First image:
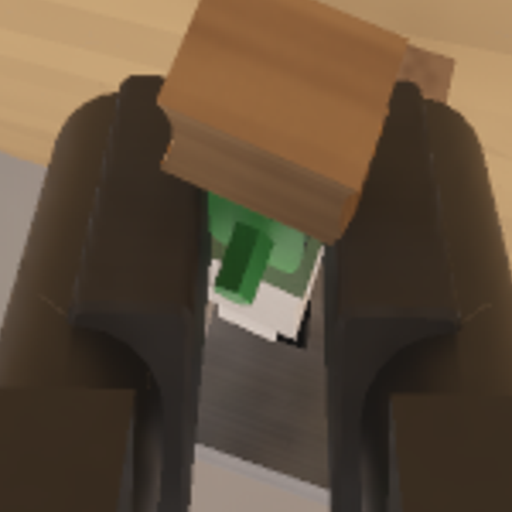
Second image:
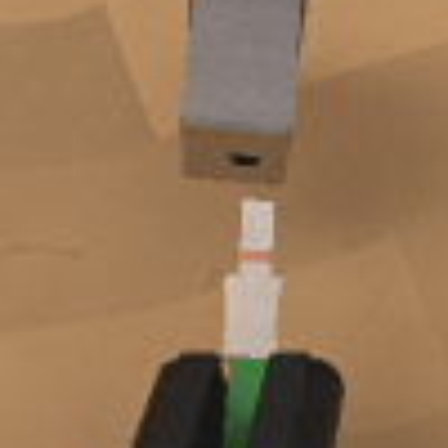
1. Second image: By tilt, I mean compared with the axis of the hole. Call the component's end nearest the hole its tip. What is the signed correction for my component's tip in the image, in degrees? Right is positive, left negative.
1.5°
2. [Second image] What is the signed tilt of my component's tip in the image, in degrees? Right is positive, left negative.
-1.5°
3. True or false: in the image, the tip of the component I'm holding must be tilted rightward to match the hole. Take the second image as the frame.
True
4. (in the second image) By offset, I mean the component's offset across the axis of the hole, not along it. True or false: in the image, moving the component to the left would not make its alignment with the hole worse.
True
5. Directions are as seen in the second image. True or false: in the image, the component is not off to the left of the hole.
True
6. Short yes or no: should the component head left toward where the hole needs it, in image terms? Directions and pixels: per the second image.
Yes
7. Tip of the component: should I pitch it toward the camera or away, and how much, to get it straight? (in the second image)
Away, 9.9°
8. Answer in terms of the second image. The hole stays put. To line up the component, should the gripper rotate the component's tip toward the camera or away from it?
Rotate the tip 9.9° away from the camera.
